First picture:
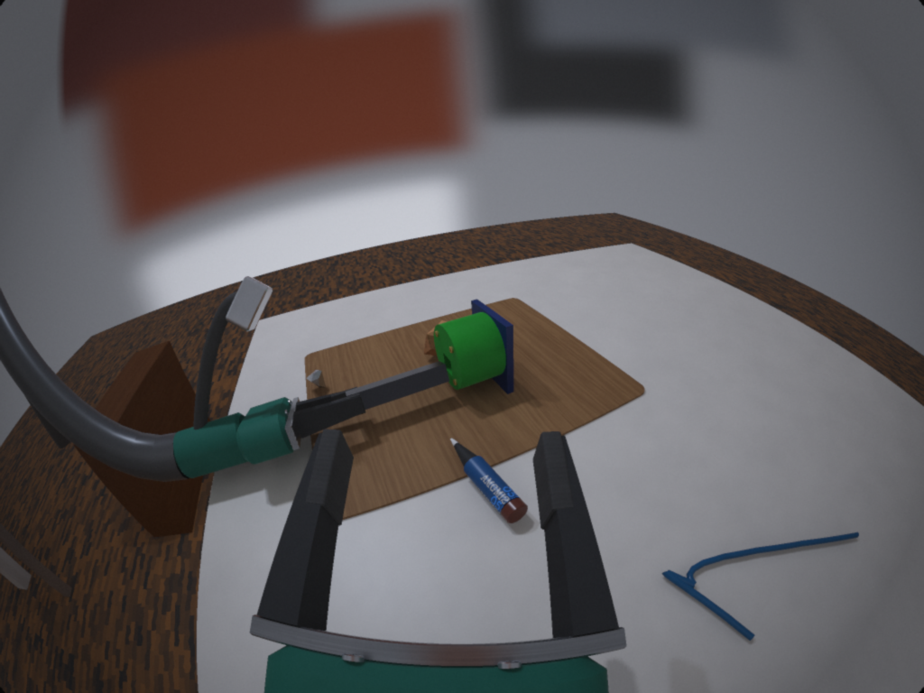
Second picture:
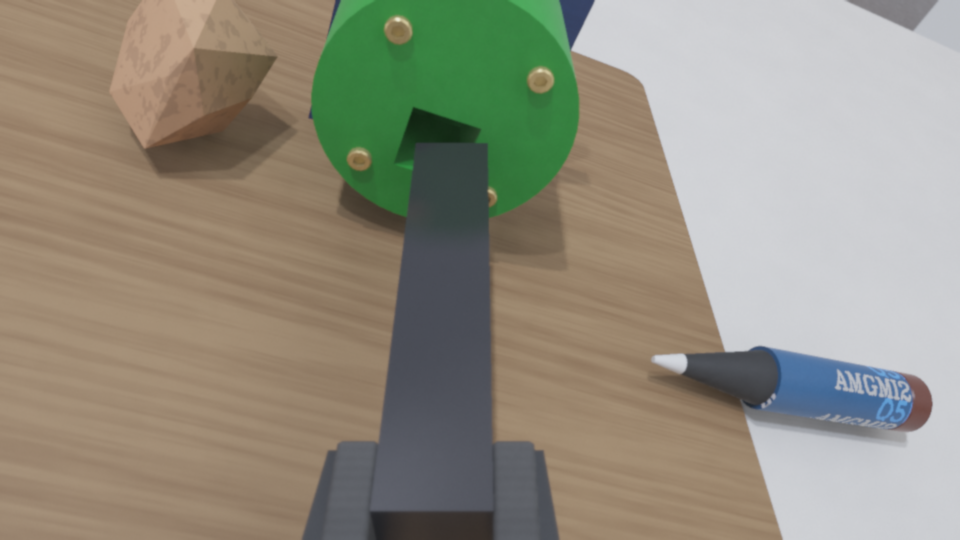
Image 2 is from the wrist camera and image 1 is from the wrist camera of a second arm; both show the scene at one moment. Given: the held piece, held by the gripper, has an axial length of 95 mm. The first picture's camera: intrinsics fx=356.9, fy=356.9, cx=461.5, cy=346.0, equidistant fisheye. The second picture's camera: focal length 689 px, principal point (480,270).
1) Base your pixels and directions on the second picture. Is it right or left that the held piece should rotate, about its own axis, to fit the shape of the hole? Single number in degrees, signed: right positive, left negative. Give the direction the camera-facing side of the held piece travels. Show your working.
Across its tip, its midline runs from (418,172) to (487,172)
Matched to the hole, that would run from (419,162) to (485,182)
So it's rolled about 20° left
=> +20

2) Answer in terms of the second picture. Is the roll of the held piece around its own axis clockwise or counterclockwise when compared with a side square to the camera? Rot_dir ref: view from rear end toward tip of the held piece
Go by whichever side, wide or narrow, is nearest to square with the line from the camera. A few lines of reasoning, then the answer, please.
Across its tip, its midline runs from (418,172) to (487,172)
Square to the camera, that would run from (417,170) to (487,174)
So it's rolled about 4° counterclockwise
=> Counterclockwise

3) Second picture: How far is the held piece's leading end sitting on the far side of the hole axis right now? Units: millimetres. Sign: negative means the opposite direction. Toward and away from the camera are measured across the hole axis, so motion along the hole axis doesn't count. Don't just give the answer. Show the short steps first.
The second picture: tip at (452,172), hole at (436,146)
The first picture: tip at (444,371), hole at (447,364)
Let g be the gap along the axis, d the offset away from the second picture's camera, and s the offset to the right in the second picture
s ≈ 4.5 mm
In the second picture it looks 6.0 mm out along the axis: 0.54 g + 0.84 d - 0.02 s = 6.0
In the first picture it looks 5.1 mm out along the axis: 0.96 g + 0.1 d - 0.26 s = 5.1
Solving: g = 6.2 mm, d = 3.3 mm
=> +3.3
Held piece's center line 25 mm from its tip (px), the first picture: (420,379)
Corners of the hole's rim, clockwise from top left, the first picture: (443,352), (450,361), (452,376), (445,367)
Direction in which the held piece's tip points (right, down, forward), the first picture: [0.90, -0.29, 0.33]
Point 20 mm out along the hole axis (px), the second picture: (432,194)
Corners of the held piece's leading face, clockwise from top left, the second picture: (415,143), (487,143), (487,200), (420,200)
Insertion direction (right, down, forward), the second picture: [0.00, -0.68, 0.73]
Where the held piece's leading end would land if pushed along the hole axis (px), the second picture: (453,159)
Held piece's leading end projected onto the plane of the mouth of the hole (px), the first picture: (450,369)

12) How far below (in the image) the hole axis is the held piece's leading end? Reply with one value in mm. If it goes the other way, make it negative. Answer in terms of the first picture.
+4.7

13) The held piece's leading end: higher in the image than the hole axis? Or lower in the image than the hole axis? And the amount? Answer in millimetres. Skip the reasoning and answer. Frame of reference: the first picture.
Lower, 4.7 mm
